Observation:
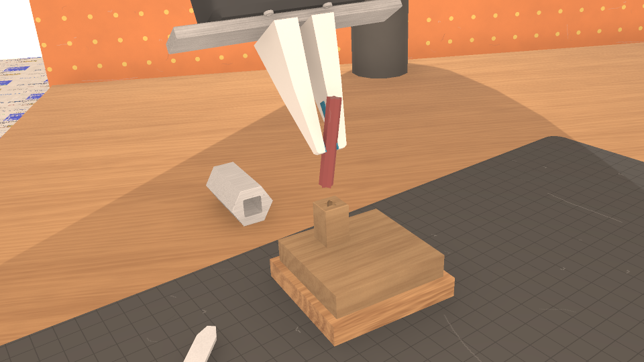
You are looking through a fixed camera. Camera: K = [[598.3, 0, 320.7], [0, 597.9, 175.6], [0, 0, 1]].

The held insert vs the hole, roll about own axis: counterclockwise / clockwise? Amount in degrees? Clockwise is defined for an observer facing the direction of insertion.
Can't tell exactly from this view: probably between 19.0 degrees clockwise and 14.0 degrees counterclockwise. I'd look again from closer, or from another side.

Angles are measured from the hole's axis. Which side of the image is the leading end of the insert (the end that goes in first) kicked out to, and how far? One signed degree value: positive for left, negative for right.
7.2°

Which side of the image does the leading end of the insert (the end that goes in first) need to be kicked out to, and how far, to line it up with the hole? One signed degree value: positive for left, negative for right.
-7.2°

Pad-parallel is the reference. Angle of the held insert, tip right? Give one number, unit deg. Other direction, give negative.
-8.0

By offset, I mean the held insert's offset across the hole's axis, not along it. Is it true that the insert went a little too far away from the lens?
No

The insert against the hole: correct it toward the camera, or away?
away

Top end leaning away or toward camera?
away

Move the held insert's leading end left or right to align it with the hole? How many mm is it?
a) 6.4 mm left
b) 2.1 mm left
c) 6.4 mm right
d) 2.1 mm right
d

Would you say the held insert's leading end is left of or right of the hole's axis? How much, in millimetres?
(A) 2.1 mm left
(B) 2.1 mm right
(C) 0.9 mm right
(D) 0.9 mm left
A
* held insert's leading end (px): [326, 185]
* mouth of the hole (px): [330, 203]
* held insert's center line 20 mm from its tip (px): [329, 150]
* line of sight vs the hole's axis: 62.6 degrees
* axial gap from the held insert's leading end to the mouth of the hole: 12.0 mm
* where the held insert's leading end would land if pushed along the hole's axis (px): [326, 205]
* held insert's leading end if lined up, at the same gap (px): [329, 183]
